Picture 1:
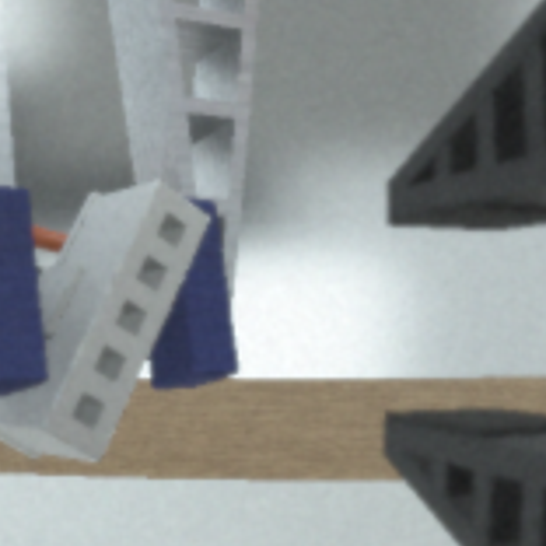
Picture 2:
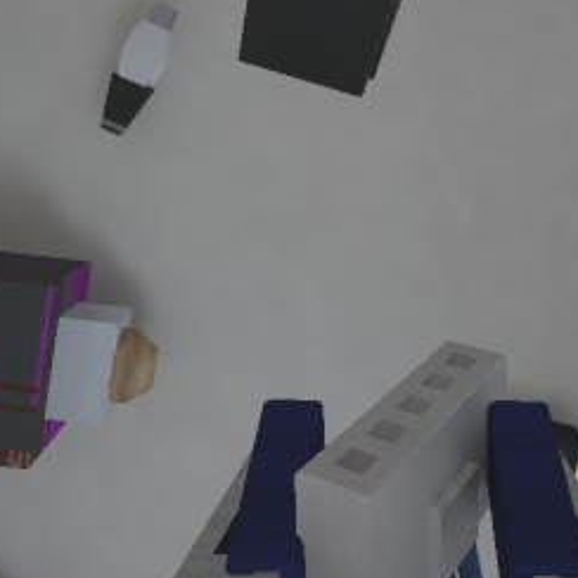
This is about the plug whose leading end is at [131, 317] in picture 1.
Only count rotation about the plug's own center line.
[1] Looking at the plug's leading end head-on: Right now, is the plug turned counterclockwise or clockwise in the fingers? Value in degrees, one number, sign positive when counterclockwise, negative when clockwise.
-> -30
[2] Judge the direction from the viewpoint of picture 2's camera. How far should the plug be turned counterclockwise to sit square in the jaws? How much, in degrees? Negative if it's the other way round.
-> 30
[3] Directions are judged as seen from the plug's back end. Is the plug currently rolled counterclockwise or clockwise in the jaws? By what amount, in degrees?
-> 30 deg counterclockwise
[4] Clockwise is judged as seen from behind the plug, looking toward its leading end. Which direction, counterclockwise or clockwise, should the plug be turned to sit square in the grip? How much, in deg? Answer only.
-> 30 deg clockwise
